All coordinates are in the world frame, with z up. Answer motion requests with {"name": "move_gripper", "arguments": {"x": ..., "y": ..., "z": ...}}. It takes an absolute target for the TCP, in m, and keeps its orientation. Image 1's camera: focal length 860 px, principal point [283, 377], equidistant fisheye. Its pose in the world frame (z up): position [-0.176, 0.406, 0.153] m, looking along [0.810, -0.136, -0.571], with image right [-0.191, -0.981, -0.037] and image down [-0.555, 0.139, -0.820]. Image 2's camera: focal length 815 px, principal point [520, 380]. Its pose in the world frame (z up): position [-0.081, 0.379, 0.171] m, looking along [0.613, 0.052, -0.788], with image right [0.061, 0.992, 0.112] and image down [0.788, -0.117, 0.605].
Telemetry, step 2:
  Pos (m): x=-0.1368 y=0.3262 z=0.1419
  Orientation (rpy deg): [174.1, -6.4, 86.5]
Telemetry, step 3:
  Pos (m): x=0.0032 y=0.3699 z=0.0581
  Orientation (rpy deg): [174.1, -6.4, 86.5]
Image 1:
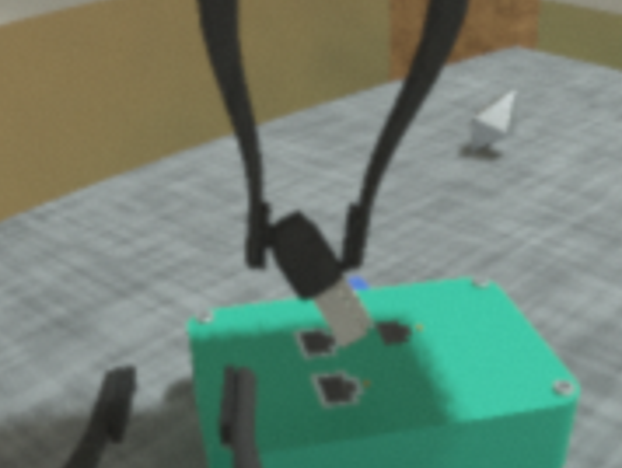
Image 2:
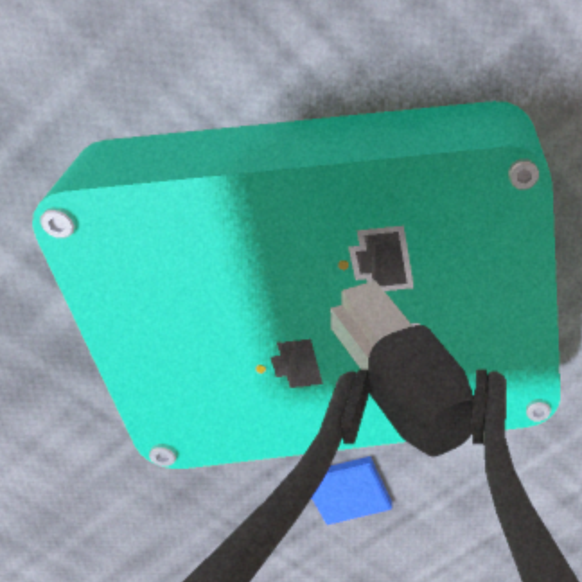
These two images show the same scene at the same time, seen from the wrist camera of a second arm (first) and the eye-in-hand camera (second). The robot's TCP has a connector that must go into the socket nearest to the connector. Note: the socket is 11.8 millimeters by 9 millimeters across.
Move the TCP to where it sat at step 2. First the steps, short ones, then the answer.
Now at x=0.0032 y=0.3699 z=0.0581
Move by x=-0.1400 y=-0.0437 z=0.0838
x: 0.0032 - 0.1400 = -0.1368
y: 0.3699 - 0.0437 = 0.3262
z: 0.0581 + 0.0838 = 0.1419
Final answer: {"name": "move_gripper", "arguments": {"x": -0.1368, "y": 0.3262, "z": 0.1419}}

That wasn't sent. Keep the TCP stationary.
{"name": "move_gripper", "arguments": {"x": 0.0032, "y": 0.3699, "z": 0.0581}}

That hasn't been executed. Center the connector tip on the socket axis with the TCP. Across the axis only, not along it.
{"name": "move_gripper", "arguments": {"x": 0.0023, "y": 0.3749, "z": 0.0581}}

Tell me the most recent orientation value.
[174.1, -6.4, 86.5]
